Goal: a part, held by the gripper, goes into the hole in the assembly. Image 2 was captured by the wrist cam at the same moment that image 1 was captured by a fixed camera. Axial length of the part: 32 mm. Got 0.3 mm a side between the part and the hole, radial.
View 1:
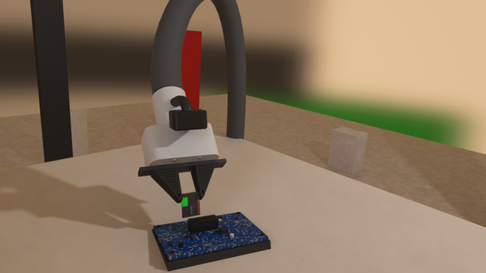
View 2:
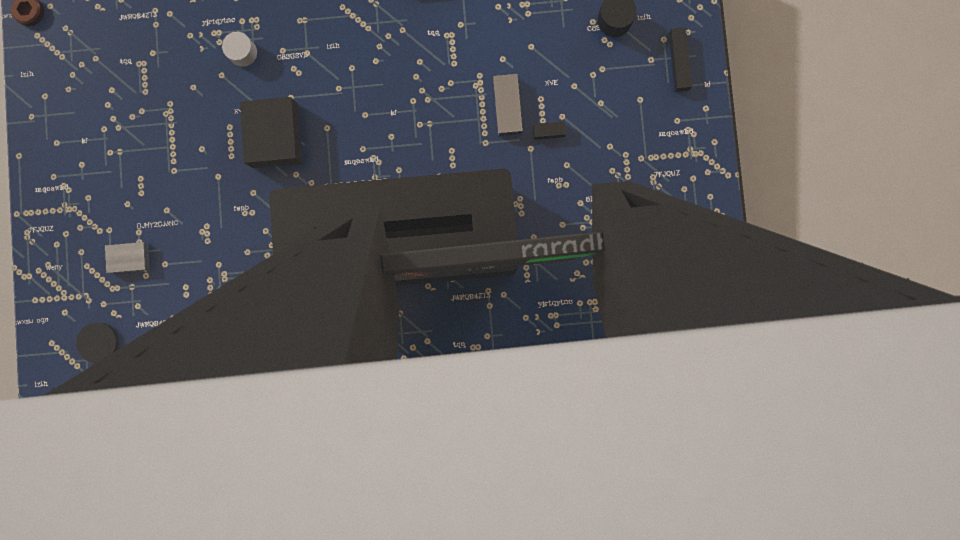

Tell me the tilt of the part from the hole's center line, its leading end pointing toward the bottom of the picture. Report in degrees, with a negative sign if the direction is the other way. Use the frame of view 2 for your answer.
-3
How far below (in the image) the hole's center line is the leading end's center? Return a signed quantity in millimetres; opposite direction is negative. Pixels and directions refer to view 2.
5.3
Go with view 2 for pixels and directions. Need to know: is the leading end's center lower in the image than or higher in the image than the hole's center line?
Lower
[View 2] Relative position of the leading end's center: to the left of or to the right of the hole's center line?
Right
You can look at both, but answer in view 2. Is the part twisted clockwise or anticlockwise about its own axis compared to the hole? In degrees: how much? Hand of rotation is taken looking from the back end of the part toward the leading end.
1° anticlockwise
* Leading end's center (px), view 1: [191, 216]
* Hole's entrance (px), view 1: [203, 218]
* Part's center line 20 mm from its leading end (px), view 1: [190, 201]
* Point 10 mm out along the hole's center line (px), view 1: [203, 211]
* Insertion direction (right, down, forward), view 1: [-0.02, 0.98, 0.18]
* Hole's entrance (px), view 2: [393, 229]
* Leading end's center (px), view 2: [488, 261]
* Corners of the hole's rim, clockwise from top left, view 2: [313, 227], [471, 213], [473, 231], [314, 244]
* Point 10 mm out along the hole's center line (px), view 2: [383, 221]
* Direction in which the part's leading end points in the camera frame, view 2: [0.00, 0.02, 1.00]
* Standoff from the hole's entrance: 3.3 mm
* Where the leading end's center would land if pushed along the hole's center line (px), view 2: [488, 263]
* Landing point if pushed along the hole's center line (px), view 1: [191, 218]
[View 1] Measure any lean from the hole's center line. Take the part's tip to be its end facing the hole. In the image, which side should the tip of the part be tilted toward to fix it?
Left
